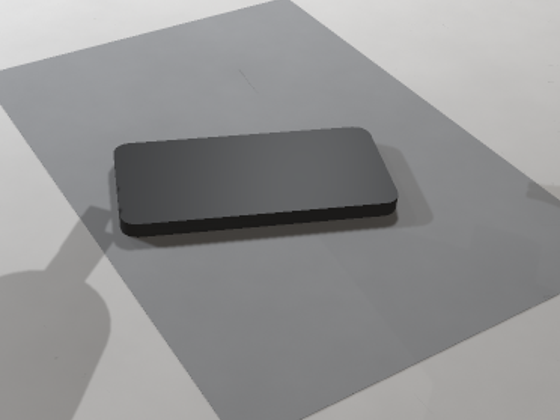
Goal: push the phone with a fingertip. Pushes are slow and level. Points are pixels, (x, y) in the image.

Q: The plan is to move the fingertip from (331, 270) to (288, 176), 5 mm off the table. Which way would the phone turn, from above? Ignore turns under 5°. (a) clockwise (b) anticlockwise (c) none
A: b
